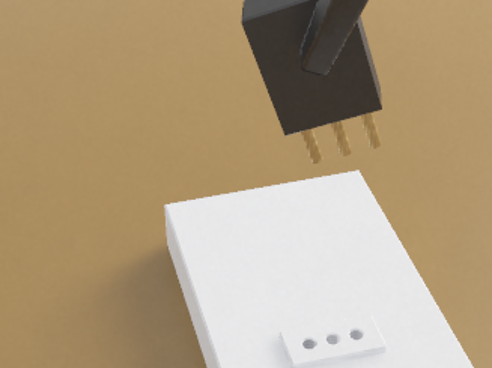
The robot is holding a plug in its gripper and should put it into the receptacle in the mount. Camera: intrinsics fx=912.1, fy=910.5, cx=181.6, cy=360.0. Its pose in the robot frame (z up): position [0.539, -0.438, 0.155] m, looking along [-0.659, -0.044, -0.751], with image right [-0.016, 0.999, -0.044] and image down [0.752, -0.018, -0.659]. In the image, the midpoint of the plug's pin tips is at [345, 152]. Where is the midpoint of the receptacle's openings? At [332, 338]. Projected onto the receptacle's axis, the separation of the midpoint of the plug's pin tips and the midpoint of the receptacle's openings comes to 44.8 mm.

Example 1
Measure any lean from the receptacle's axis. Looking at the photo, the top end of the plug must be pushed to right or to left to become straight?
right
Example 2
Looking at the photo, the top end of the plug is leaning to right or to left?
left
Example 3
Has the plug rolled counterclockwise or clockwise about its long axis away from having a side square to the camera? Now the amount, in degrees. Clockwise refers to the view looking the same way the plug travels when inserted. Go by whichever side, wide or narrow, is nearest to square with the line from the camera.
Clockwise, 10°
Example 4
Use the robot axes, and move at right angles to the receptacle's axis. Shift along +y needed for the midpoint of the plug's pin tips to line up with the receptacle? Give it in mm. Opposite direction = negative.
1
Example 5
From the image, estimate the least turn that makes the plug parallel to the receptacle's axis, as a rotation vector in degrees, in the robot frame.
[-20, 0, 0]
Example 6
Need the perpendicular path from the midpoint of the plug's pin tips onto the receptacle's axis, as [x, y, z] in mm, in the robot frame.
[2.4, 1.1, 0.0]
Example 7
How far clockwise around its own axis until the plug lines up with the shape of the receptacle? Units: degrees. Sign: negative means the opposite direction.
-19
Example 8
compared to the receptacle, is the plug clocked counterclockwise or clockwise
clockwise
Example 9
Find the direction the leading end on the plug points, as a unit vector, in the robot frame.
[0.00, 0.34, -0.94]
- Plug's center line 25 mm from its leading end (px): [303, 26]
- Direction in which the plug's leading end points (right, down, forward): [0.38, 0.62, 0.69]
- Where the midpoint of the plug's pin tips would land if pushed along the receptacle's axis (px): [326, 330]
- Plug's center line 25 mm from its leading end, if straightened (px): [360, 15]
